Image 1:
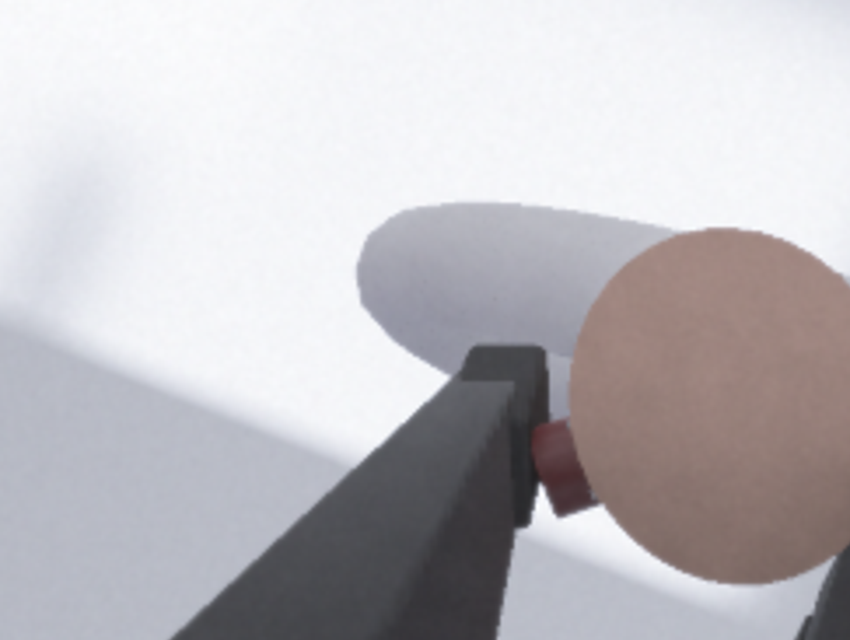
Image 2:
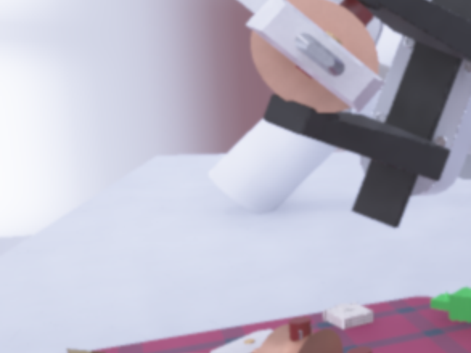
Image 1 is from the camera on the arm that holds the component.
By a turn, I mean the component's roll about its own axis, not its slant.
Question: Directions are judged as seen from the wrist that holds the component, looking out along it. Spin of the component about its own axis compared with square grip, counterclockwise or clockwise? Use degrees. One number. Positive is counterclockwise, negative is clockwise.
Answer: 19.2
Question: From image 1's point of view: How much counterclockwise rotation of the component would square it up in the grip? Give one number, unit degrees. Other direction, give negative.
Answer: -19.2
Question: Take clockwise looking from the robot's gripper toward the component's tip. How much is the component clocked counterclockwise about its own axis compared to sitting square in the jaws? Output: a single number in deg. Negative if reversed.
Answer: 19.2
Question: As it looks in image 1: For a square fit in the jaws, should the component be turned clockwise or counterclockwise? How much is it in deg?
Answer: clockwise, 19.2°
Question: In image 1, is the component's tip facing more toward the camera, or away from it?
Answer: away
